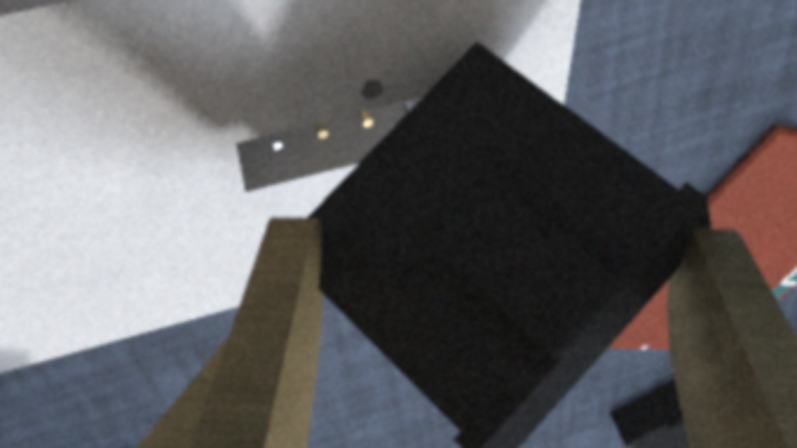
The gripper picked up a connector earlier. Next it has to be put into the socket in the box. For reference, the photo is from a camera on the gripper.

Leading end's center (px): (389,157)
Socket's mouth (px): (372,135)
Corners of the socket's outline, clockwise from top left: (235,142), (500,78), (495,128), (244,192)
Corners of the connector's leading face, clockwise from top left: (475,39), (493,77), (305,272), (275,246)
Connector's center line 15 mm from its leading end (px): (514,264)
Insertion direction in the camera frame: [-0.33, -0.71, 0.62]
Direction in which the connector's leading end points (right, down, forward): [-0.67, -0.55, 0.49]
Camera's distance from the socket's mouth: 9.8 cm
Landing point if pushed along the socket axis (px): (372,117)
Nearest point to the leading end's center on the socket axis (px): (389,175)

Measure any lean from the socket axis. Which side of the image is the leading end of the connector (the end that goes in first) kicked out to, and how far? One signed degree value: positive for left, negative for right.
23°

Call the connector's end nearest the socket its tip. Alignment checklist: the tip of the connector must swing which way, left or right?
right

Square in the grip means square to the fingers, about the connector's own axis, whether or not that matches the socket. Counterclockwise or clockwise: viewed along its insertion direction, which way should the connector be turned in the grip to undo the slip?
It should be turned clockwise in the grip.

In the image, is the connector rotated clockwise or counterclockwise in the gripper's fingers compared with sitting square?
counterclockwise

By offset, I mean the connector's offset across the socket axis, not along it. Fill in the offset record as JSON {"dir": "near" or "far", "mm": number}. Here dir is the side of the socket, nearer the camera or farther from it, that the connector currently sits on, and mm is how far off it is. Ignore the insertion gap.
{"dir": "near", "mm": 2}

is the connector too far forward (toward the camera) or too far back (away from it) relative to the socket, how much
too far forward, 2 mm

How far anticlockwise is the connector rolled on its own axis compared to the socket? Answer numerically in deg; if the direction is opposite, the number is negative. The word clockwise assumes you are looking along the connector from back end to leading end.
22

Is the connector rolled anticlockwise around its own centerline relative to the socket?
Yes
